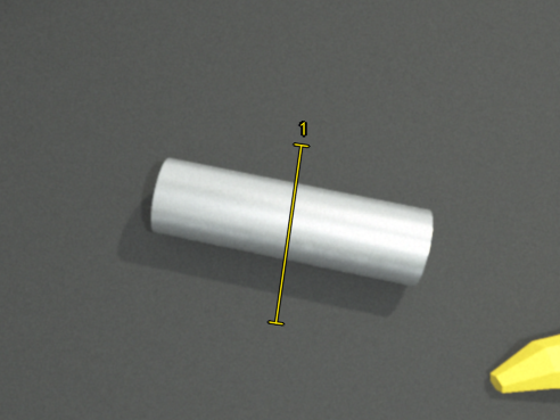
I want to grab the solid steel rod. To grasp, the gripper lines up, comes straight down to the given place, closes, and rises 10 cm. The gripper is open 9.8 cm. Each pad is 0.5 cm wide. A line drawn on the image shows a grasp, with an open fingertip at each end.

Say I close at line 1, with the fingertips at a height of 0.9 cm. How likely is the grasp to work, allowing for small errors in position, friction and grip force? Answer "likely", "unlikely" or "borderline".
likely
